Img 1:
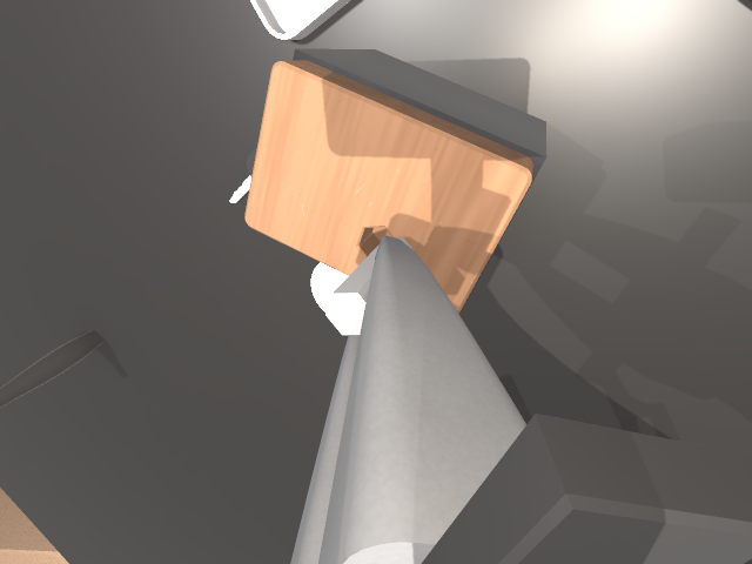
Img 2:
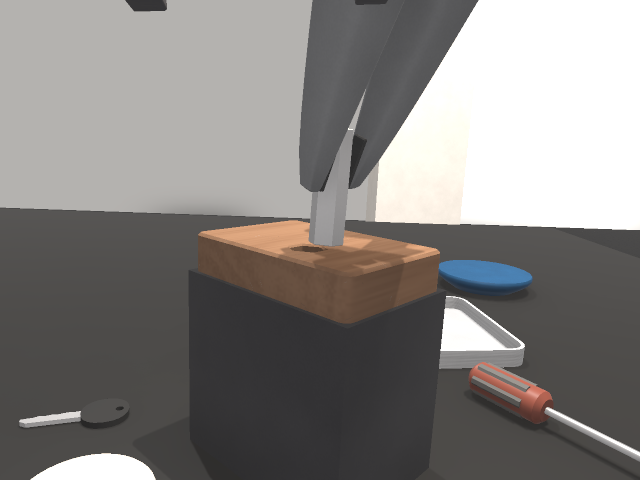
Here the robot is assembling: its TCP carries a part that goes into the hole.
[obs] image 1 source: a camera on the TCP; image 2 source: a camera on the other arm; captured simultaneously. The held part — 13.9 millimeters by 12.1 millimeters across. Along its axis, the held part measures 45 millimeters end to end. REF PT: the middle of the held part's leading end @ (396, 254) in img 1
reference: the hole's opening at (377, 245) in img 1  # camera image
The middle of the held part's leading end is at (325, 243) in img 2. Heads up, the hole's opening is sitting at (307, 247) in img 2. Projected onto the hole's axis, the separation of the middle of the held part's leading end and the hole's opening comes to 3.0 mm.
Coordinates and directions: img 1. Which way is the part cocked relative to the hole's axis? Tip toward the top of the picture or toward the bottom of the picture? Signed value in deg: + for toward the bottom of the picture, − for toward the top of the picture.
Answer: 3
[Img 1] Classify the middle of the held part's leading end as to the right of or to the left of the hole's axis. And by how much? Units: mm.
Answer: 8.2 mm right
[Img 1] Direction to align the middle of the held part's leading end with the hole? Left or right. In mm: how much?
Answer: 8.2 mm left
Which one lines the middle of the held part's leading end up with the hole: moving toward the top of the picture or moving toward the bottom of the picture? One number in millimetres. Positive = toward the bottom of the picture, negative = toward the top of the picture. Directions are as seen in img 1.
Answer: -1.1
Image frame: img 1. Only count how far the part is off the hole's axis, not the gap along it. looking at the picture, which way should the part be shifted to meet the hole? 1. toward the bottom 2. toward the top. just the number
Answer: 2
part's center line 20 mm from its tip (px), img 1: (378, 277)
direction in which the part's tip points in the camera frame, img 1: [0.30, -0.37, 0.88]
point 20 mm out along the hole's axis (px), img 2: (309, 198)
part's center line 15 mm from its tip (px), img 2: (328, 205)
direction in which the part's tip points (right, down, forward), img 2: [-0.08, 0.98, 0.15]
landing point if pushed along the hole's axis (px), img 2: (325, 250)
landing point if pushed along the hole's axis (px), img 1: (399, 251)
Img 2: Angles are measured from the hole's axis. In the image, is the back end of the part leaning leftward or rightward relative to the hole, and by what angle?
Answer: Rightward, 2°
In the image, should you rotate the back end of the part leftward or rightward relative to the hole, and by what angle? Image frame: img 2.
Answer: Leftward, 2°
